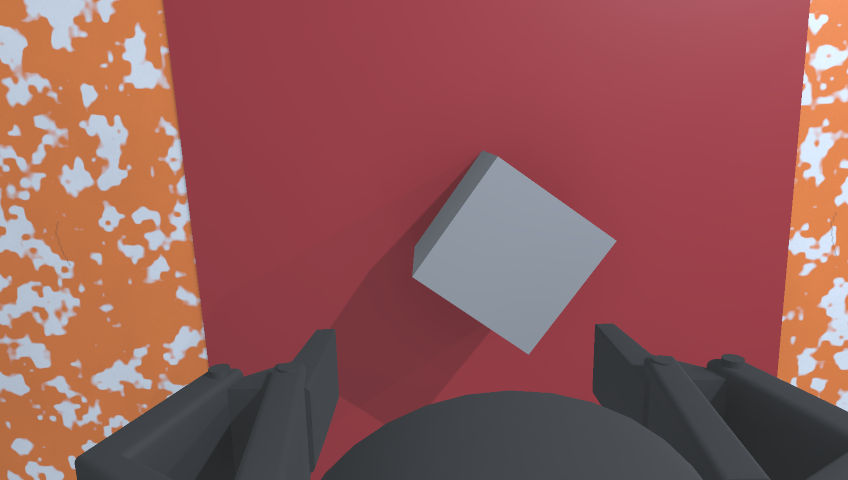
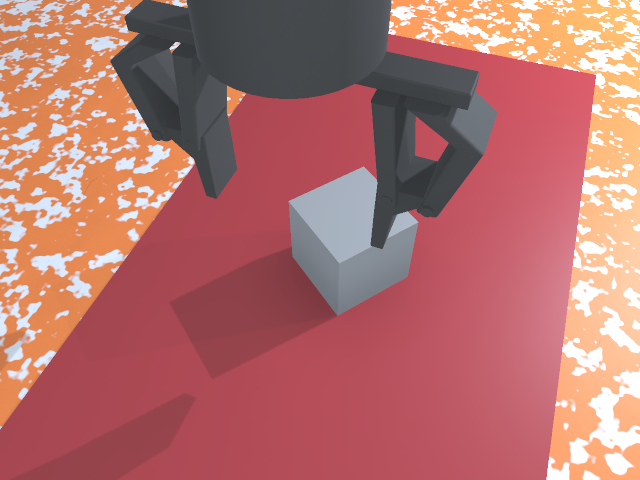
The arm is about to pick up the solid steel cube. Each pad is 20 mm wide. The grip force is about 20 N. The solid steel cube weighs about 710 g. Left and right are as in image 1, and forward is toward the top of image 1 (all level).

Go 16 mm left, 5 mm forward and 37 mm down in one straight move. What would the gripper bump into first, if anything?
The solid steel cube
